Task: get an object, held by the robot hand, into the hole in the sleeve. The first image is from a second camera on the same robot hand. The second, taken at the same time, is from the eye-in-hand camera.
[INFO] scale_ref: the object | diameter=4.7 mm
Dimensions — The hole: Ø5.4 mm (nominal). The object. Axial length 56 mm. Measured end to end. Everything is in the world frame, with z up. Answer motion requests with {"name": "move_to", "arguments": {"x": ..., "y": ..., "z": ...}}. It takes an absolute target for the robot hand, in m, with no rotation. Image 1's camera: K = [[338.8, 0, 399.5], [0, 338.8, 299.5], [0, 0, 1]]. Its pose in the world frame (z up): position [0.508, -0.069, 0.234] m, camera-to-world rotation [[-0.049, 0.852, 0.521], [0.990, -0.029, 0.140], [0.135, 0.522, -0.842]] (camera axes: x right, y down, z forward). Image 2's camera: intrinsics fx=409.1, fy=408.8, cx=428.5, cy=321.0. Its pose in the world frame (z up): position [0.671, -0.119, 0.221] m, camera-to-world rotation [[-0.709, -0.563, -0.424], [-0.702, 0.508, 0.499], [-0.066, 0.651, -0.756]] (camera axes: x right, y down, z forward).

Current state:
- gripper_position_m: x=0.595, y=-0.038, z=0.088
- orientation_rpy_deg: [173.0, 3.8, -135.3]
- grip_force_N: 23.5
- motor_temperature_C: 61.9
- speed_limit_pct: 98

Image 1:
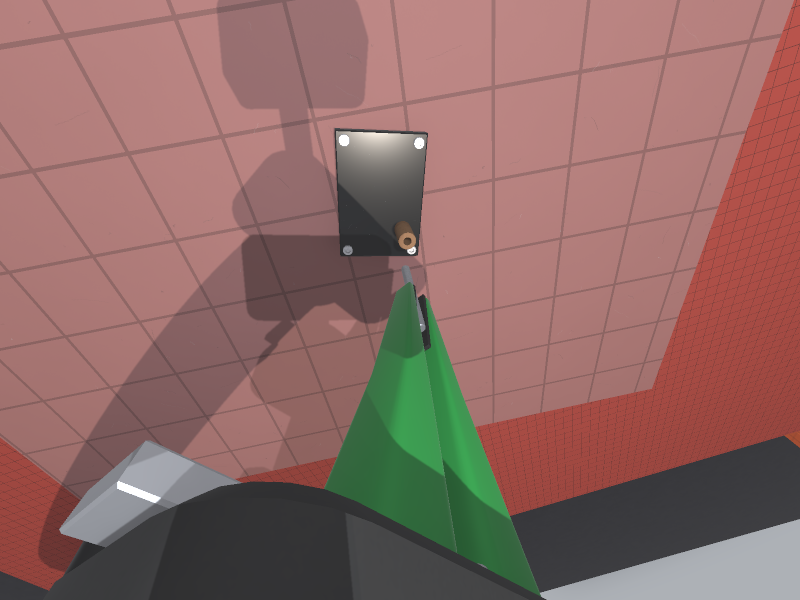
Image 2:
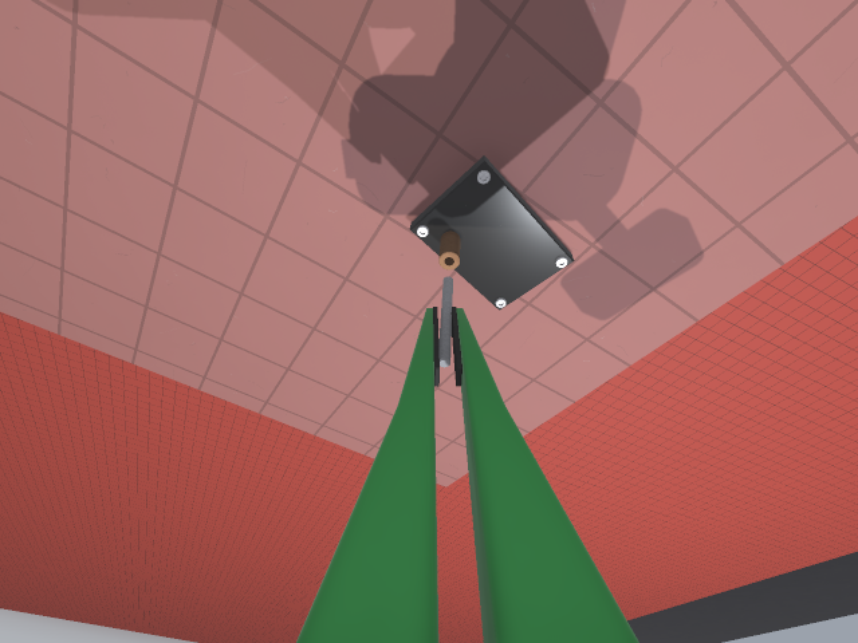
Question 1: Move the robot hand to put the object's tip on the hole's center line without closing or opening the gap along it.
{"name": "move_to", "arguments": {"x": 0.590, "y": -0.033, "z": 0.088}}

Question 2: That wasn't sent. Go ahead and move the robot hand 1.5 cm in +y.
{"name": "move_to", "arguments": {"x": 0.595, "y": -0.023, "z": 0.088}}
